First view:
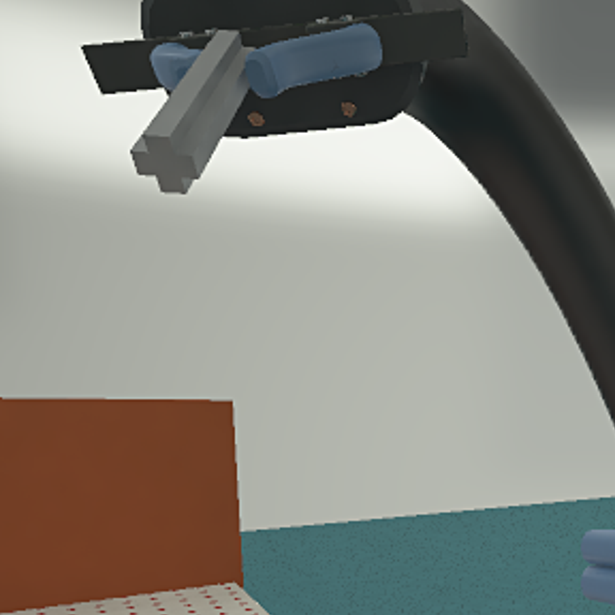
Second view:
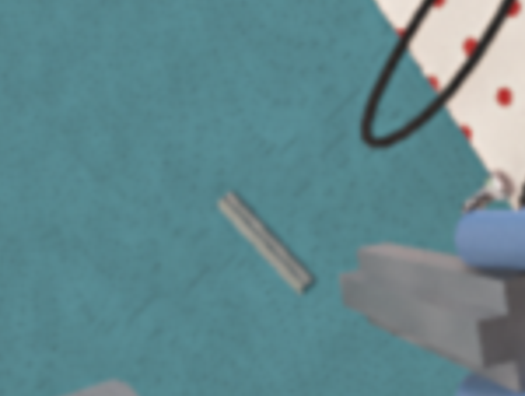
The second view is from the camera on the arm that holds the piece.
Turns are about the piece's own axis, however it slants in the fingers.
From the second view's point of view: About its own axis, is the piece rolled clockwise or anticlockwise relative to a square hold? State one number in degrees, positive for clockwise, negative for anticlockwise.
-10
